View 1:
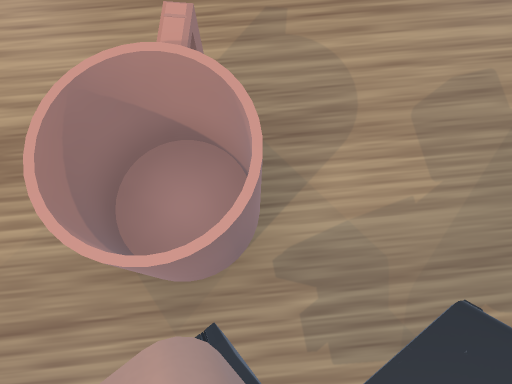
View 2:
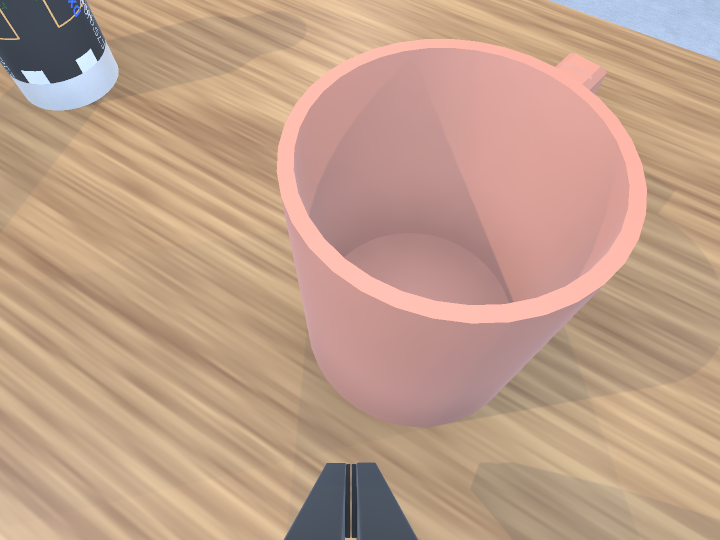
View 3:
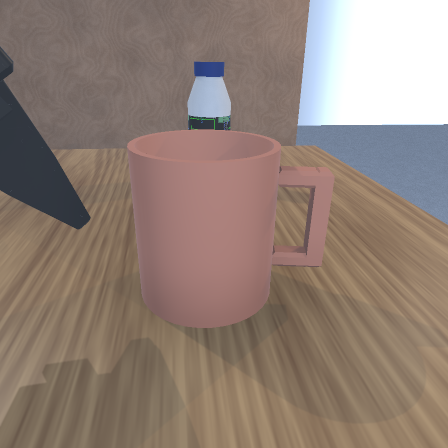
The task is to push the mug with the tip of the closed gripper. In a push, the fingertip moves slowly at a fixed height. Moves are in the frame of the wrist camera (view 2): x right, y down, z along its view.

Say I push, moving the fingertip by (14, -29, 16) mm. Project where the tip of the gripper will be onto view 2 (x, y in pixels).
(409, 336)

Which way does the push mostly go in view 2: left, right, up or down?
up

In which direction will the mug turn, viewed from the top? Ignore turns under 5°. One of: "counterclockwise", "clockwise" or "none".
none

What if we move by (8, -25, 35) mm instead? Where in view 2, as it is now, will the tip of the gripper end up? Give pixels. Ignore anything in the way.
(381, 338)

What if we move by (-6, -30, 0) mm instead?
(324, 338)
